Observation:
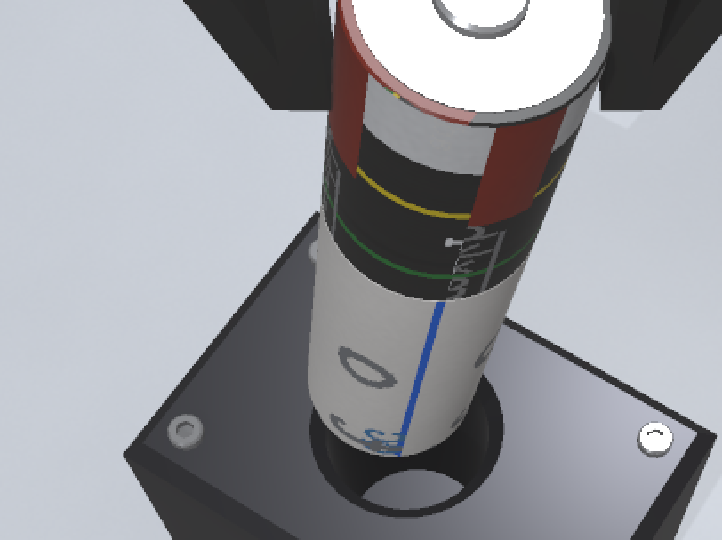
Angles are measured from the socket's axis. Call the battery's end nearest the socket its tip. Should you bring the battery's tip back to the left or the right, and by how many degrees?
The right, 8°
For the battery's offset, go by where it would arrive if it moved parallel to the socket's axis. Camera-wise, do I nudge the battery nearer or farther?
nearer
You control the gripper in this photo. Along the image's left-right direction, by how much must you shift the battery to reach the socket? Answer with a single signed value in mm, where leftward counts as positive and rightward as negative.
-1.2 mm
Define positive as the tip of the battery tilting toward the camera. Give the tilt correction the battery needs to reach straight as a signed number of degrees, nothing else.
5
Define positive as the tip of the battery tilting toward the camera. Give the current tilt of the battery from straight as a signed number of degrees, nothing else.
-5
